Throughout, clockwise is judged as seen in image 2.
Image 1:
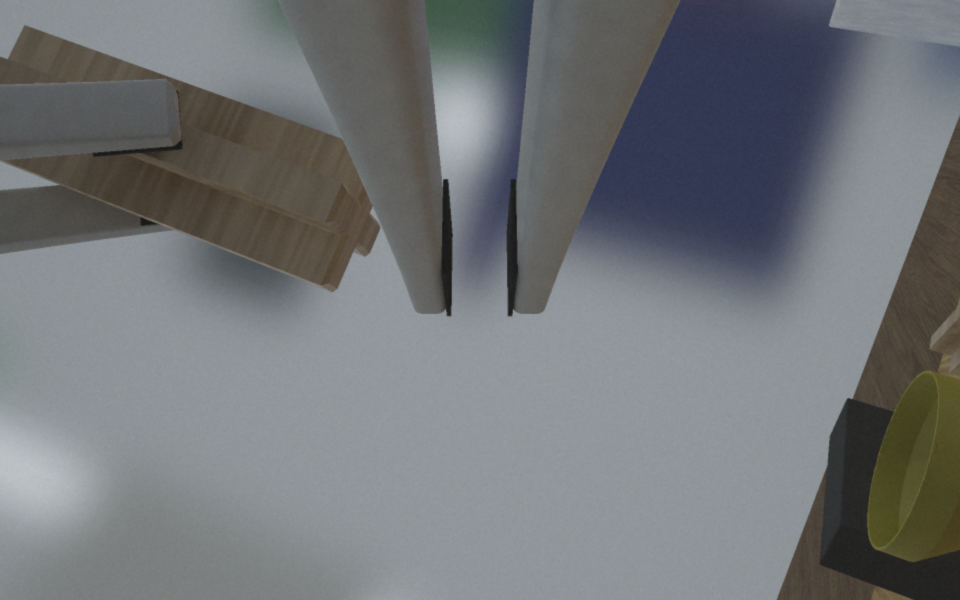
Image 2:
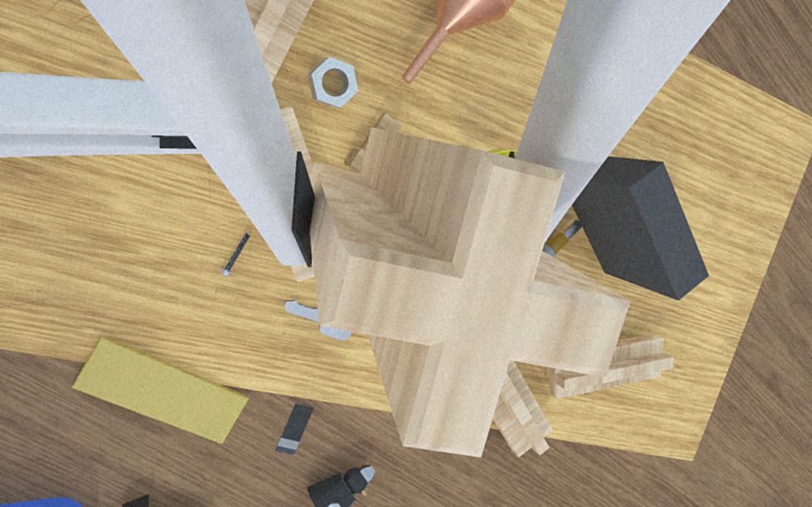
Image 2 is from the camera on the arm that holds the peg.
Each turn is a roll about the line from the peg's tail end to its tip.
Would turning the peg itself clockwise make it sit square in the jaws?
No
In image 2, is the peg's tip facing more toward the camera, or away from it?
Away
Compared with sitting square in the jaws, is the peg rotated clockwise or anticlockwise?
Clockwise
